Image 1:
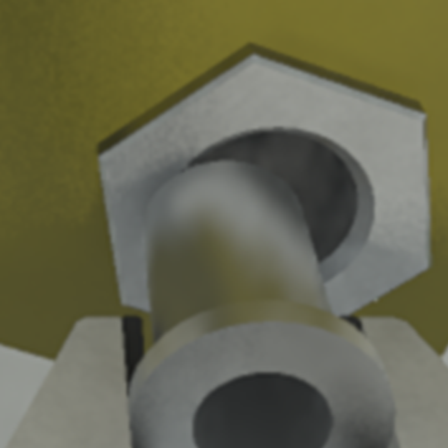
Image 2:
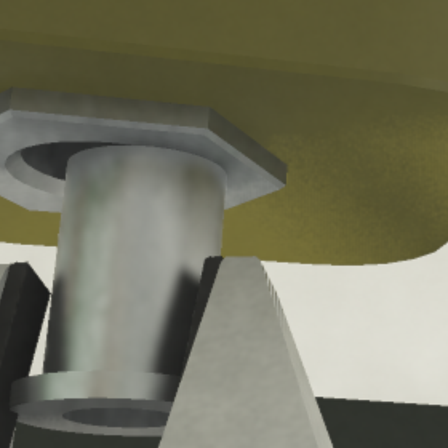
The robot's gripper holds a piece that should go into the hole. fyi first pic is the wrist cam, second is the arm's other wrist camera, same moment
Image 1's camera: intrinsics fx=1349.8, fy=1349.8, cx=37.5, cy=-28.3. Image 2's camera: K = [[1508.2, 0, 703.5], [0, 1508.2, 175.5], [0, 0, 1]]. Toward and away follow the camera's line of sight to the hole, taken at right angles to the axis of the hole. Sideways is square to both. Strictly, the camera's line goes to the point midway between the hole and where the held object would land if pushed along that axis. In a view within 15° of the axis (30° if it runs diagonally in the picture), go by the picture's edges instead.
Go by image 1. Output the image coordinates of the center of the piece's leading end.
x=222, y=228

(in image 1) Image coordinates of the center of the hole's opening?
x=269, y=216

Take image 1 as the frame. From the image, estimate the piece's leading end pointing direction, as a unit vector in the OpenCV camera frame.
[0.00, -0.44, 0.90]

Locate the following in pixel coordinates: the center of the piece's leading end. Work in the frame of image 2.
x=148, y=171

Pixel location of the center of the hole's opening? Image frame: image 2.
x=110, y=174

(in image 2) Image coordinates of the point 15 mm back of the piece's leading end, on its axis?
x=130, y=350

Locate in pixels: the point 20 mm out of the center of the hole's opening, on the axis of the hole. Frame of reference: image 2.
x=84, y=415

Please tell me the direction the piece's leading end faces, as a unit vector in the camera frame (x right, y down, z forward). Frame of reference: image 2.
[-0.02, -0.94, 0.33]

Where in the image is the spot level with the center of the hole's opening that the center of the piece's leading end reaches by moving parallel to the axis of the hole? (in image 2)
x=148, y=169

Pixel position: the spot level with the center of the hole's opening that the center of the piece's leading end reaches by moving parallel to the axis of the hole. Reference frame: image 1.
x=222, y=227

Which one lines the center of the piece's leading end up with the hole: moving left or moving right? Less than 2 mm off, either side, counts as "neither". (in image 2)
left

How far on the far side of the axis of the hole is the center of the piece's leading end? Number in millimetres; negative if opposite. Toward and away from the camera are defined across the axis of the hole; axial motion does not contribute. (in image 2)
-2

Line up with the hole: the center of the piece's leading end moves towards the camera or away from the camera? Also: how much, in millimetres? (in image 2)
2 mm away
